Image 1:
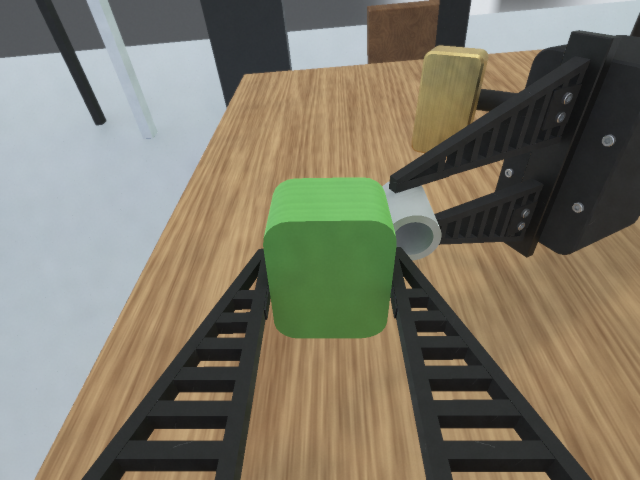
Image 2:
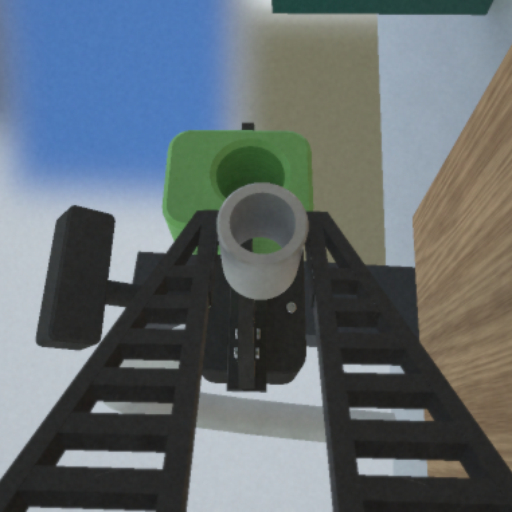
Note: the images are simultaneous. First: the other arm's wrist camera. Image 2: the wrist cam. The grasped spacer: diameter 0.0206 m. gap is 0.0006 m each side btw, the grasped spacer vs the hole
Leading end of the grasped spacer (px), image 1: (412, 239)
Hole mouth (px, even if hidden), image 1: (326, 245)
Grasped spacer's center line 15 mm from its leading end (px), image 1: (405, 216)
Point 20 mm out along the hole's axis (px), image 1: (326, 213)
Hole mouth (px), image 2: (250, 173)
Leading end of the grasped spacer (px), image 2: (260, 262)
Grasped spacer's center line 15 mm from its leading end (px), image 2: (261, 243)
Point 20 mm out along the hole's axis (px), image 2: (249, 139)
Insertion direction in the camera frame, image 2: [0.02, 0.44, 0.90]
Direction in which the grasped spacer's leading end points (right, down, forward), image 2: [0.01, 0.44, 0.90]
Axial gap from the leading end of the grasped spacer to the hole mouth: 7 mm
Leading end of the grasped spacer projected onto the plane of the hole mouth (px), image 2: (259, 270)
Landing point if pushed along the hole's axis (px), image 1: (416, 251)
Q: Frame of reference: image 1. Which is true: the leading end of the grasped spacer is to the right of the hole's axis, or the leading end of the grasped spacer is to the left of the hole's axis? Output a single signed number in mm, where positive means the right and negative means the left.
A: 30
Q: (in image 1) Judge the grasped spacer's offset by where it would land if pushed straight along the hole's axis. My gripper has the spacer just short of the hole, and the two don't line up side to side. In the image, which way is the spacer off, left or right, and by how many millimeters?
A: Right, 30 mm
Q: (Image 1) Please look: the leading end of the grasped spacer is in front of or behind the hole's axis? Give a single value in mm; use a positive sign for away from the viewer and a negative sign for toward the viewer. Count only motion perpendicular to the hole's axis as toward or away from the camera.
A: 9
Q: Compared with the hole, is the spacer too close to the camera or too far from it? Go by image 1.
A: Too far
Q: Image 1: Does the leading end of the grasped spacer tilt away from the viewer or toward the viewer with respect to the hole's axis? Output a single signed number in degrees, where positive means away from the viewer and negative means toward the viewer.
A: 0
